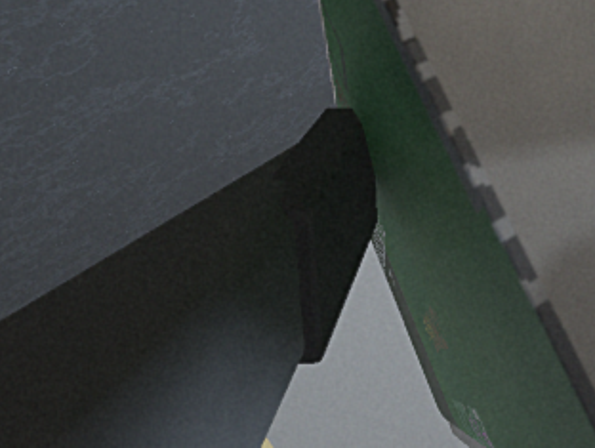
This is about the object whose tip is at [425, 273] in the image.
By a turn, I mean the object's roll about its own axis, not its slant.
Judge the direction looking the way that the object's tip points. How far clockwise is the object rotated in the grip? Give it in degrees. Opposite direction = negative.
-29
